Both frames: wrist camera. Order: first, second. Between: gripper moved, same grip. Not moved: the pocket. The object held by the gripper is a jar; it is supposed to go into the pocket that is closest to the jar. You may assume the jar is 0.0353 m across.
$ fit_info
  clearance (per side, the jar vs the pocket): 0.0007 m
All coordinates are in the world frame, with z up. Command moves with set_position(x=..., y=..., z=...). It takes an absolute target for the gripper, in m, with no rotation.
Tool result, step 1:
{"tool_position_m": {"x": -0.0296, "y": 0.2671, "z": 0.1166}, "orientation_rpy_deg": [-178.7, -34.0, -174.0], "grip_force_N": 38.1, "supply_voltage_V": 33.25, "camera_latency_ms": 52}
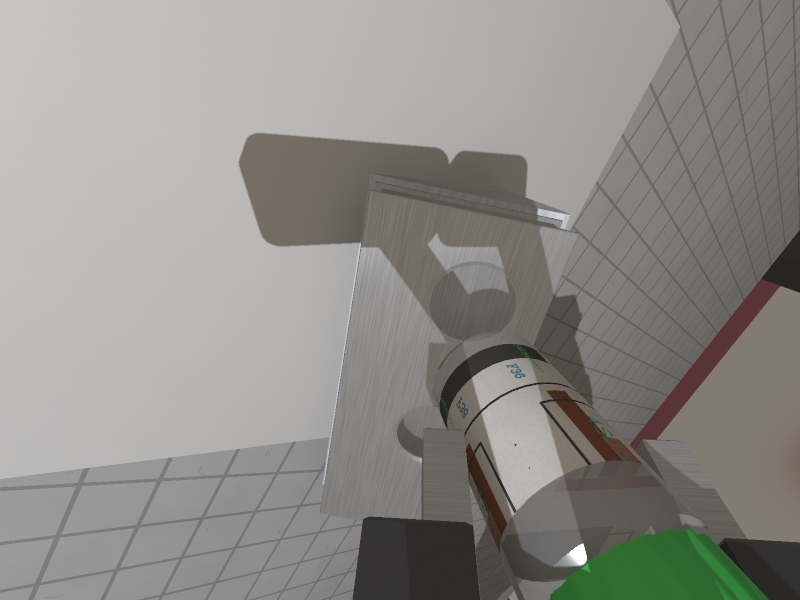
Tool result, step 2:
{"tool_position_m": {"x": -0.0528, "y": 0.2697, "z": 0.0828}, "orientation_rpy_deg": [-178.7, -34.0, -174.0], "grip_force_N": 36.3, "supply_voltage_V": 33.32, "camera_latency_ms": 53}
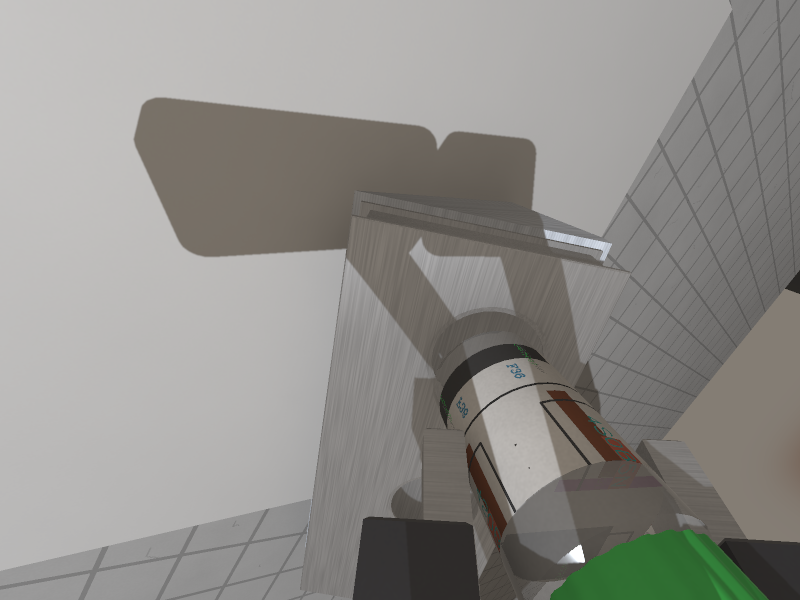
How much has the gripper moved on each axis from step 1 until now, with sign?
{"x": -0.0232, "y": 0.0026, "z": -0.0338}
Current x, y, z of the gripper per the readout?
{"x": -0.0528, "y": 0.2697, "z": 0.0828}
